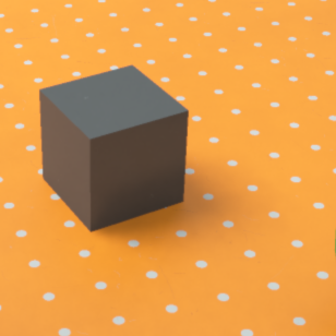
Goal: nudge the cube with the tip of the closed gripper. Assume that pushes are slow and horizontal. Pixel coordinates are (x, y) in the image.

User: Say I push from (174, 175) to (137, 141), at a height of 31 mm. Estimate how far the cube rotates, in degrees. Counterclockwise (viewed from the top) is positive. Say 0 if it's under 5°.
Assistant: 8
